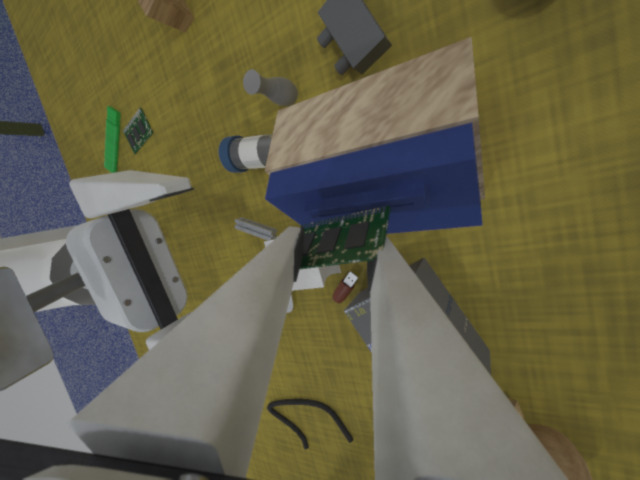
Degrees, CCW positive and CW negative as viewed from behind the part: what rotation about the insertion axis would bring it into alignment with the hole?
-2.6°
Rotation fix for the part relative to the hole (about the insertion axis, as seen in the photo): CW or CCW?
CW
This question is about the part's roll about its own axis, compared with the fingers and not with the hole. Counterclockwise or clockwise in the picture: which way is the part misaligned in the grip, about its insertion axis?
counterclockwise
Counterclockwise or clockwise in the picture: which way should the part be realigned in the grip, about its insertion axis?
clockwise
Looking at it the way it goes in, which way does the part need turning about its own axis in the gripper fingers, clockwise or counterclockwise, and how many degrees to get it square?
29.8° clockwise
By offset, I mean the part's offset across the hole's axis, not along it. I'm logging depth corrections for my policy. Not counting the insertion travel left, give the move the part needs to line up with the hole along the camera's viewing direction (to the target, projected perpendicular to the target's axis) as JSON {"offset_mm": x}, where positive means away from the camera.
{"offset_mm": -2.5}
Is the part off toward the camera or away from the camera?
away from the camera
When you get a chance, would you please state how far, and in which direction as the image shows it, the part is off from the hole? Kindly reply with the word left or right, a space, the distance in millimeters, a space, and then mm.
left 9.5 mm
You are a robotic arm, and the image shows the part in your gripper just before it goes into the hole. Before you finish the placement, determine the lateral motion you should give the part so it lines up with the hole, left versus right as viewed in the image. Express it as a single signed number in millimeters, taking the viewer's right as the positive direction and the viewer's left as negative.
+9.5 mm
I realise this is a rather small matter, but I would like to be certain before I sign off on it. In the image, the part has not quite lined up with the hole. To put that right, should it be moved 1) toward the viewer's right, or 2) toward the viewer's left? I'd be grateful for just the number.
1
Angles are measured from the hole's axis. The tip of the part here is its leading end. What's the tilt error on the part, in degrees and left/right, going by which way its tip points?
7.5° right
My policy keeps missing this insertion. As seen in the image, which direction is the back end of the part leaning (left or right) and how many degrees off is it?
Left, 7.5 degrees
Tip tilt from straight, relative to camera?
23.8° away from the camera.
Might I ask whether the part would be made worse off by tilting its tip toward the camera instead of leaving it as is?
No
